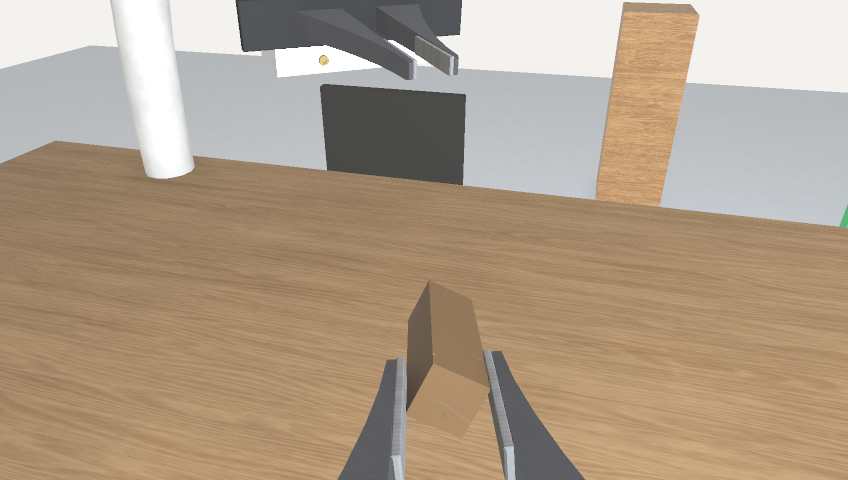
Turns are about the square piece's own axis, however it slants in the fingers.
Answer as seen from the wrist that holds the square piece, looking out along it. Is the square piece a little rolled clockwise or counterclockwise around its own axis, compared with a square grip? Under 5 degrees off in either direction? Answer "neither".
Clockwise

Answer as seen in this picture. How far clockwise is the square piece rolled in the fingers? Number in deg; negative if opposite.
30.9

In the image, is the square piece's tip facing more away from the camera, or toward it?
Away

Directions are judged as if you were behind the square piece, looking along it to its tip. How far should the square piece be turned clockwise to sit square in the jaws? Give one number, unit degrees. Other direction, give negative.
-30.9
